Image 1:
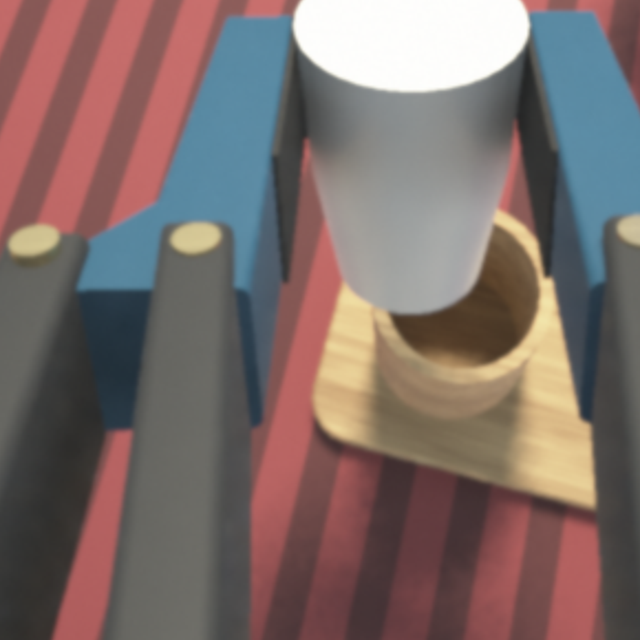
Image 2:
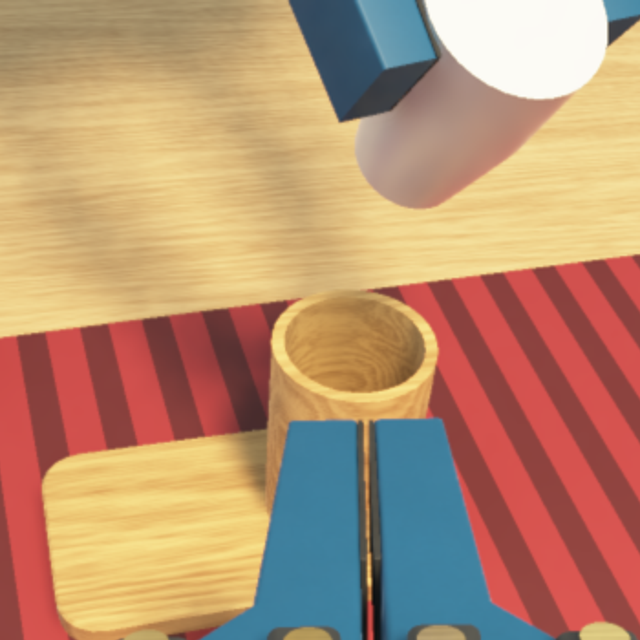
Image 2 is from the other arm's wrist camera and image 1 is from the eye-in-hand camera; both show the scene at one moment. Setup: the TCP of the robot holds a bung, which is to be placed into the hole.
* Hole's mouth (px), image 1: (462, 289)
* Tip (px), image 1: (409, 260)
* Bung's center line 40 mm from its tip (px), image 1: (411, 45)
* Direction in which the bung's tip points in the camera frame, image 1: [0.00, 0.80, 0.60]
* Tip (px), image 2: (409, 155)
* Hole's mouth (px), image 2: (355, 343)
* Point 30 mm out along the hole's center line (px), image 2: (369, 221)
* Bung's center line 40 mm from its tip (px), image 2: (505, 23)
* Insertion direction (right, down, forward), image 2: [-0.08, 0.65, 0.76]
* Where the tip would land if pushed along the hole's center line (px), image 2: (387, 316)
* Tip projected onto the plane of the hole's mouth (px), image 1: (406, 314)

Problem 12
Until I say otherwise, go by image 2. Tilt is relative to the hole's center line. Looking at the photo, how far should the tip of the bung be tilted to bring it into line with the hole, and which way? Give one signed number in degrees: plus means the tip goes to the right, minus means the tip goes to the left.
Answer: 17°

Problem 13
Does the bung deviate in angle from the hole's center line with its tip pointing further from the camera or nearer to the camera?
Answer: Further

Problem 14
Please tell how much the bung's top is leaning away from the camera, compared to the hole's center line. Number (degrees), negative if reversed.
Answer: -25

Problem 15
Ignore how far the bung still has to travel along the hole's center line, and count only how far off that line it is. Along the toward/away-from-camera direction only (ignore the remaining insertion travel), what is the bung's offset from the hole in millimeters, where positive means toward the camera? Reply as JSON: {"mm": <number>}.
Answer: {"mm": -9.7}

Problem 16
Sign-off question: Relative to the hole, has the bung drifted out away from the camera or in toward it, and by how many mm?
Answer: Out away from the camera, 9.7 mm

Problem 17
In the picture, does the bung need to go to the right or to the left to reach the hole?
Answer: It needs to go to the left.

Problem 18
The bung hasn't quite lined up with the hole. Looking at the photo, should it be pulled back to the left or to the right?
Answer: It should be pulled back to the left.
